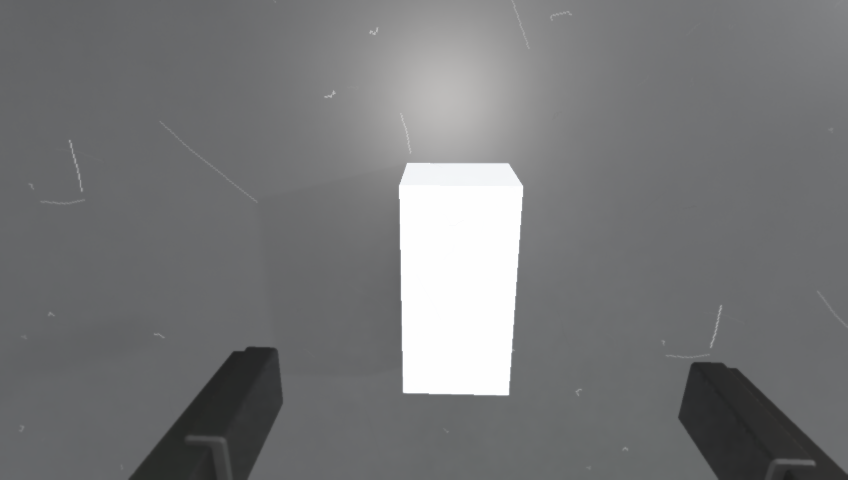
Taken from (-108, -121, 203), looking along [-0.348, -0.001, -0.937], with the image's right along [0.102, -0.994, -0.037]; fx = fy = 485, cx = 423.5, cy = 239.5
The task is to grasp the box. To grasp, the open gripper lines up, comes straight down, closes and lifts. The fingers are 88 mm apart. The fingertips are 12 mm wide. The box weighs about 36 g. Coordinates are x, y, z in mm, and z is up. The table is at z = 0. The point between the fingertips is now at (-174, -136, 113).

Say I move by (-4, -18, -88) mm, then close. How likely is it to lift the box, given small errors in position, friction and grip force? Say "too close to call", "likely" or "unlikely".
likely
